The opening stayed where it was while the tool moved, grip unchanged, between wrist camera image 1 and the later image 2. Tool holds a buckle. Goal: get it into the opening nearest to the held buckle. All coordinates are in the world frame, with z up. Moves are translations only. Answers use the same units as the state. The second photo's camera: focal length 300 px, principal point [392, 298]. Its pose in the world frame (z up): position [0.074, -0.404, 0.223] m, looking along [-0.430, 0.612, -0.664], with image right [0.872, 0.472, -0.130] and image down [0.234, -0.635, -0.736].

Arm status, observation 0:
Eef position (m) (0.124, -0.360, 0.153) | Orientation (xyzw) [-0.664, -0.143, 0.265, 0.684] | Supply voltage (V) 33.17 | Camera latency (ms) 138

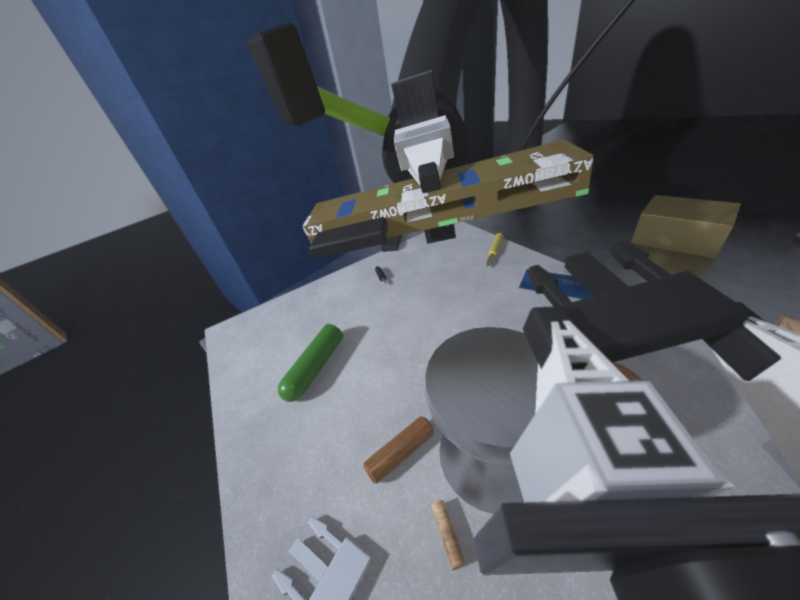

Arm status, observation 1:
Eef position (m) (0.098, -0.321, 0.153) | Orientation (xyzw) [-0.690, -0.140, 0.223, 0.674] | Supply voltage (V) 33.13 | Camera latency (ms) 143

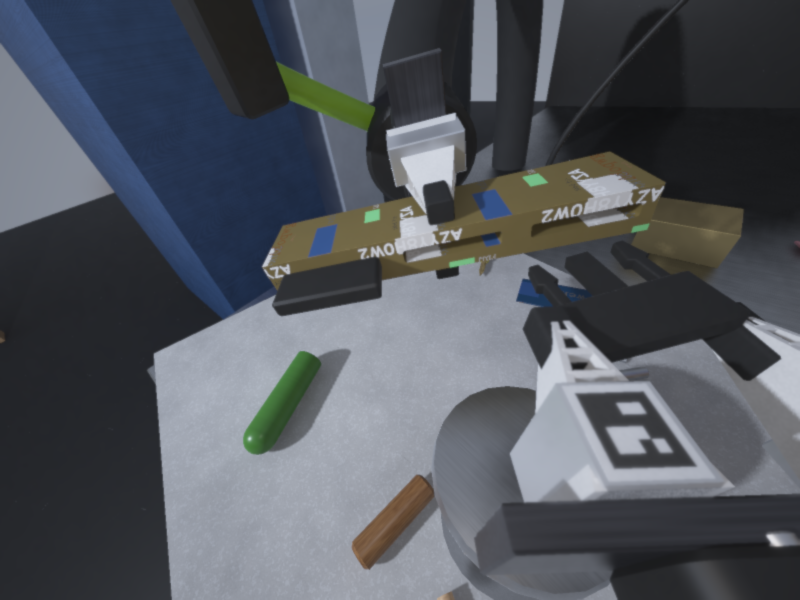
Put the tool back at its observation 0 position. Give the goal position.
(0.124, -0.360, 0.153)
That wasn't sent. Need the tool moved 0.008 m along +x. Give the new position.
(0.106, -0.321, 0.153)
